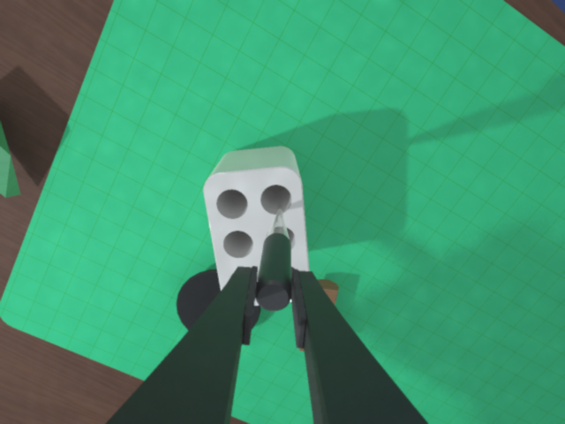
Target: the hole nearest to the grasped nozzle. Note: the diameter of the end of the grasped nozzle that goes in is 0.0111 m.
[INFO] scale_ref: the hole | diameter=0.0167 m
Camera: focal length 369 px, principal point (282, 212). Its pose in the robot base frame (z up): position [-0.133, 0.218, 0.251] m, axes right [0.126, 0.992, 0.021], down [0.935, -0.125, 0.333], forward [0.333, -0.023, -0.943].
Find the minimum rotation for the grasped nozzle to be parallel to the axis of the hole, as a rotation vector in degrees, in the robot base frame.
[-2, 0, 0]

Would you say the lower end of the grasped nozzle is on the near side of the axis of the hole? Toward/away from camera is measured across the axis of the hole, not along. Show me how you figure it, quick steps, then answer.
Tip at (280, 210), hole at (276, 199)
Gap along the axis ≈ 1.8 mm
Pushed straight in, it lands at (280, 209)
Its miss has a component of 10.0 px to the far side
Scale that way ≈ 1.78 px/mm
Offset = 10.0 / 1.78 = 5.6 mm
=> No

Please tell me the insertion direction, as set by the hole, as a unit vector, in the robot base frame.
[0.00, 0.00, -1.00]

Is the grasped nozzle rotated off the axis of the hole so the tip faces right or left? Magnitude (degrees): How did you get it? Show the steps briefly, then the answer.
Tip at (280, 210)
50 mm back along its center line: (276, 252)
If it were straight, that would be at (281, 251)
The difference has a component of 5.2 px left
At about 2.47 px/mm, that's 5.2 / 2.47 = 2.1 mm
Its rear end leans asin(2.1 / 50) = 2° that way, so its tip points right
=> Right, 2°

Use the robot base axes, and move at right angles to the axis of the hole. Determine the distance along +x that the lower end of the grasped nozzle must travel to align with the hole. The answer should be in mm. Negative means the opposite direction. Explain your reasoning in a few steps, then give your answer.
Move right ≈ -1.9 mm, along [0.10, 0.99, 0.00]
Move to the far side ≈ -5.6 mm, along [0.99, -0.10, 0.00]
x: -1.9 × 0.1 + -5.6 × 0.99 = -5.7 mm
=> -5.7
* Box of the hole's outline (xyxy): [260, 184, 291, 214]
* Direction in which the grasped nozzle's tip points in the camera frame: [0.02, -0.34, 0.94]
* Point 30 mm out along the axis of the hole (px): (276, 219)
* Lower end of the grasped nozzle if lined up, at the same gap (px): (276, 200)
